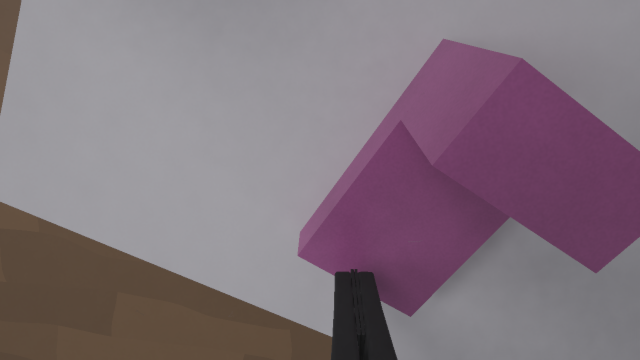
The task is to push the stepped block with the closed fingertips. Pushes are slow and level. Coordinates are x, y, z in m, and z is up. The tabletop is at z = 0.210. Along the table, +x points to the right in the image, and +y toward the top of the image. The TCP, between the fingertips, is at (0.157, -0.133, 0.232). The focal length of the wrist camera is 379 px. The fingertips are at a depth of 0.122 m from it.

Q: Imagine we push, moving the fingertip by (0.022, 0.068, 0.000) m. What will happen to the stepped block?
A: It slides, and turns clockwise by about 30° (seen from above).

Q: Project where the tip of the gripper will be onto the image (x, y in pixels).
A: (450, 68)

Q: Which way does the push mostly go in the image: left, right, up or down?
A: up

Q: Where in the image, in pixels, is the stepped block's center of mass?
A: (459, 177)

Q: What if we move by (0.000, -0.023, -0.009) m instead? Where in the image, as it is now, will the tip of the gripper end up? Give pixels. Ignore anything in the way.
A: (349, 319)

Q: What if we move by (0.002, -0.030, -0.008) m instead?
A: (352, 335)

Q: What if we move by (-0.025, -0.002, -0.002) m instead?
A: (277, 286)

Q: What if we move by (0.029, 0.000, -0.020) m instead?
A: (427, 250)

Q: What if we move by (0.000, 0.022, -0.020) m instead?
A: (351, 196)

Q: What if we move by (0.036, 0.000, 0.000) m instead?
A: (463, 286)

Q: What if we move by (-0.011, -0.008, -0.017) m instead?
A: (319, 272)
